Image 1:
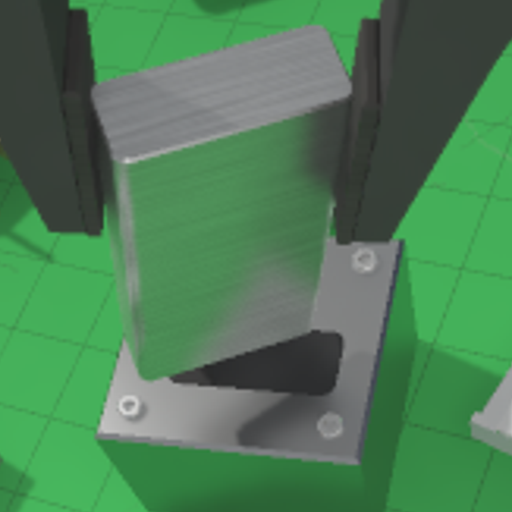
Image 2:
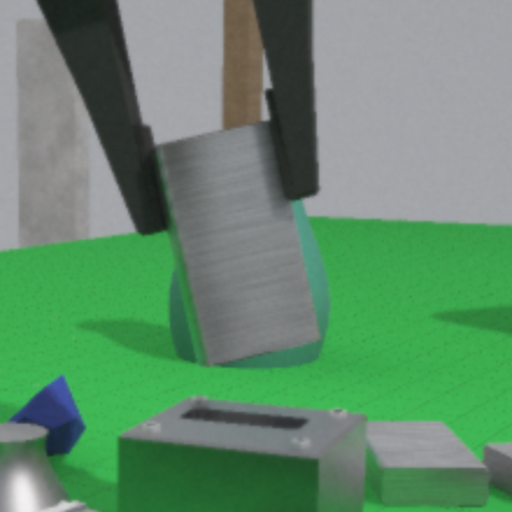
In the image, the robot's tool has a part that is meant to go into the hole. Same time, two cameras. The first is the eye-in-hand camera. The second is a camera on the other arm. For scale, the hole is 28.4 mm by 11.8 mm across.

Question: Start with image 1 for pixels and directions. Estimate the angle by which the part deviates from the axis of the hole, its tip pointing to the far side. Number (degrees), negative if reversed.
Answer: 8
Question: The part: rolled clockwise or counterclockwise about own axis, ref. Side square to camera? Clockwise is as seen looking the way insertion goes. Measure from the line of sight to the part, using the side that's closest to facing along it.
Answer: counterclockwise
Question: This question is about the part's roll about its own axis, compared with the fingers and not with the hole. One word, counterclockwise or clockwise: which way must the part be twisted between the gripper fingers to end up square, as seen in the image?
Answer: clockwise
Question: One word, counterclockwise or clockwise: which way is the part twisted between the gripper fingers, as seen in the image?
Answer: counterclockwise
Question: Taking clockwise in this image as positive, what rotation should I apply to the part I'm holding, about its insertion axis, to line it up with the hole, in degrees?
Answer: +32°
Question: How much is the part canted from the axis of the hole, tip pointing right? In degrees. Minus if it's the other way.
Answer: -12
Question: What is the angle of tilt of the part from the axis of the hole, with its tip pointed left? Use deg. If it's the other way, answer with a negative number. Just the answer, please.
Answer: 12
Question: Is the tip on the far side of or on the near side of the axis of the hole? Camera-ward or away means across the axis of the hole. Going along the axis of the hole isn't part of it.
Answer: near side
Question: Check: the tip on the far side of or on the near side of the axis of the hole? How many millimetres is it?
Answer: near side, 2 mm
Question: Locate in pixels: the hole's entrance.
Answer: (254, 357)
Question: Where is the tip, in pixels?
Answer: (217, 327)
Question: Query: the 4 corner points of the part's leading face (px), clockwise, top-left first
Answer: (119, 323), (290, 272), (315, 332), (141, 385)
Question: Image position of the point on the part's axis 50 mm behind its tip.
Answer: (222, 91)
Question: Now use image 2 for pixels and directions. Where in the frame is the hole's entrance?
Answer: (244, 418)
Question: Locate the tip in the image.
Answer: (258, 353)
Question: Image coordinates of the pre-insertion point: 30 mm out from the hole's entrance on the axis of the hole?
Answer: (247, 286)
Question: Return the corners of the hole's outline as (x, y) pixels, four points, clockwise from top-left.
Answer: (176, 417), (194, 407), (312, 418), (297, 430)
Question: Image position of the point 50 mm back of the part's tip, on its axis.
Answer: (211, 135)
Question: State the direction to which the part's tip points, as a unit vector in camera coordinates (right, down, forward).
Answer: [0.22, 0.97, 0.08]
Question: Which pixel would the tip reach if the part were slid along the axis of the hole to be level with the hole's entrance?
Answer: (257, 415)
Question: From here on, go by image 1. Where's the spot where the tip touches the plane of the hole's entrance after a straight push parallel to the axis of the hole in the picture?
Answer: (238, 377)
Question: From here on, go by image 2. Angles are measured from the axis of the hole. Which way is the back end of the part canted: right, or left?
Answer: It's canted left.
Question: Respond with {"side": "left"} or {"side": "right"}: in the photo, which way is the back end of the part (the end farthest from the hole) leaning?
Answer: {"side": "left"}
